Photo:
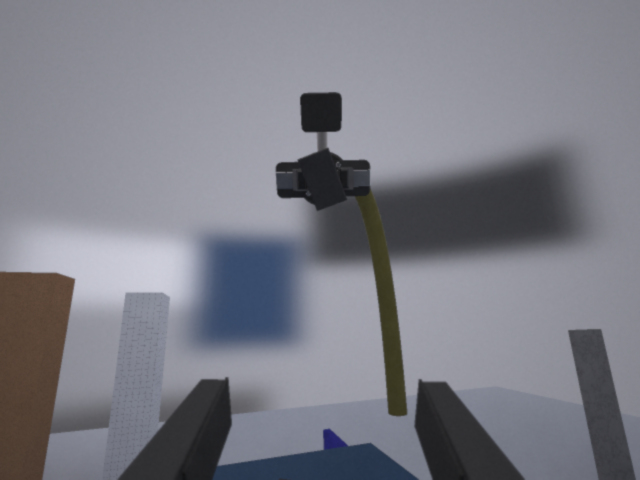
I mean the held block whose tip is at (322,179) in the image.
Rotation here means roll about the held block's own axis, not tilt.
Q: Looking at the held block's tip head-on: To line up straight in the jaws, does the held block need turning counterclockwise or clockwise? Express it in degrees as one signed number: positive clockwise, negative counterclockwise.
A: 19
